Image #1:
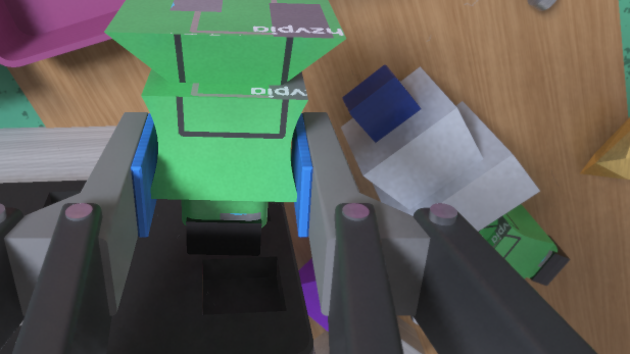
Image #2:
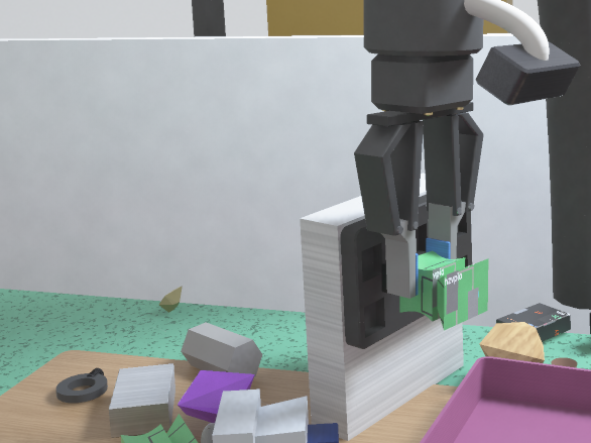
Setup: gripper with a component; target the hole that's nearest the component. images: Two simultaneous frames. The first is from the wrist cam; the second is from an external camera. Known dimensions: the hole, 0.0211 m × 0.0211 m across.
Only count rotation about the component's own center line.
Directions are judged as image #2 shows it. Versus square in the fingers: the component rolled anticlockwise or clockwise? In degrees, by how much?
0 degrees
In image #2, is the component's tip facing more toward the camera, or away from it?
Away
